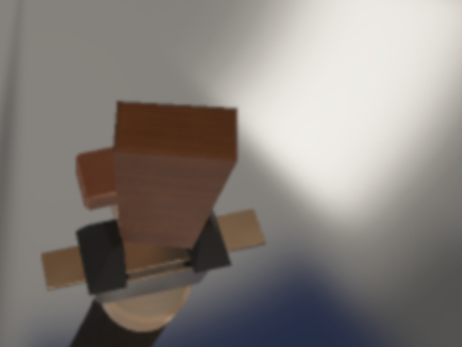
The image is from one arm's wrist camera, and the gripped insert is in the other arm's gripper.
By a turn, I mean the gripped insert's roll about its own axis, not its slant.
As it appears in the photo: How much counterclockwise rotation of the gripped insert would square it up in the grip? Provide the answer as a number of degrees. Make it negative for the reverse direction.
18.1
